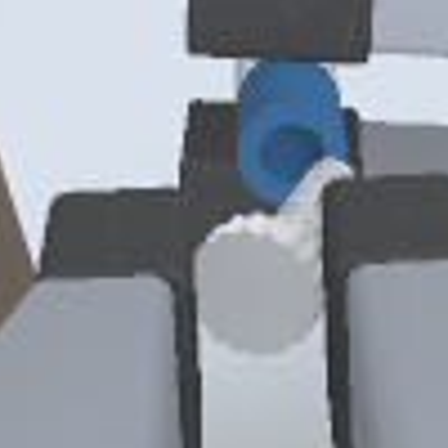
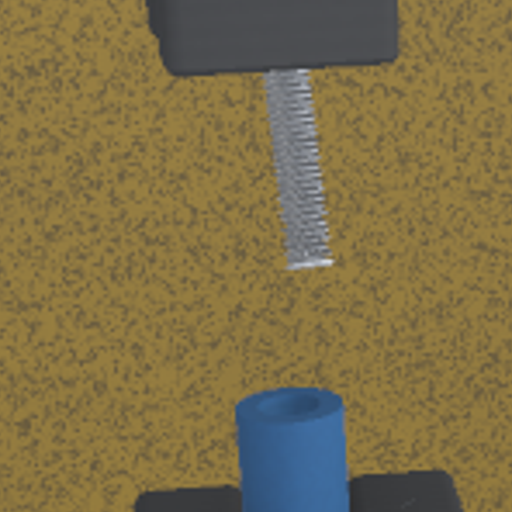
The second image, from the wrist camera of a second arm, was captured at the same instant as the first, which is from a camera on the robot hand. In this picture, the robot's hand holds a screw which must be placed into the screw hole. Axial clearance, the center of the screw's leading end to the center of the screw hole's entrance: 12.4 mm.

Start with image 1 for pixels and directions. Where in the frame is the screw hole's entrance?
[292, 154]
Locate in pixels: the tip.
[332, 182]
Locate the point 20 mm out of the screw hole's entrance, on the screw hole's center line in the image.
[299, 247]
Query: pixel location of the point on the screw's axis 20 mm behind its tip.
[254, 290]
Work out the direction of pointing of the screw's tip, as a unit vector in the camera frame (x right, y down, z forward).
[0.26, -0.31, 0.91]
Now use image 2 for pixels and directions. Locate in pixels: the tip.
[310, 266]
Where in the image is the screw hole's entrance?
[289, 404]
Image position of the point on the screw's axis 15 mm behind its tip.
[287, 80]
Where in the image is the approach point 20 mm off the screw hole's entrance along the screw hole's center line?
[273, 168]
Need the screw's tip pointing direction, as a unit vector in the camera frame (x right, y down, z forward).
[0.12, 0.99, -0.02]
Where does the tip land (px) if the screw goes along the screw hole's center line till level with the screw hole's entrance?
[319, 413]
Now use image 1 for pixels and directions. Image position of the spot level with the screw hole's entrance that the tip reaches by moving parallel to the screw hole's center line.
[326, 128]
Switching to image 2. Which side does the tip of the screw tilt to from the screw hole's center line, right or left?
Right
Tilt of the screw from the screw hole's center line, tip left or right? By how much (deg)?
Right, 3°
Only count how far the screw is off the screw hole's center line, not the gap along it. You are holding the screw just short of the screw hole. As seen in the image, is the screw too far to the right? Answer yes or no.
Yes
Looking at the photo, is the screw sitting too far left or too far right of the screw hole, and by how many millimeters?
Too far right, 2.4 mm
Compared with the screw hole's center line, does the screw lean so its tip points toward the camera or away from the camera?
Toward
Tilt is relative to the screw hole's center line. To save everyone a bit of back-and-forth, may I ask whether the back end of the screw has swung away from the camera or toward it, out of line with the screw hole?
Away
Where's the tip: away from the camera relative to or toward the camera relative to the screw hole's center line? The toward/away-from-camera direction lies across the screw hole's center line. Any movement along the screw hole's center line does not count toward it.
Toward
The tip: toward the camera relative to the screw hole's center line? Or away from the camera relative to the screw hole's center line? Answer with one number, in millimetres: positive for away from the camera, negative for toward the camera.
-2.6
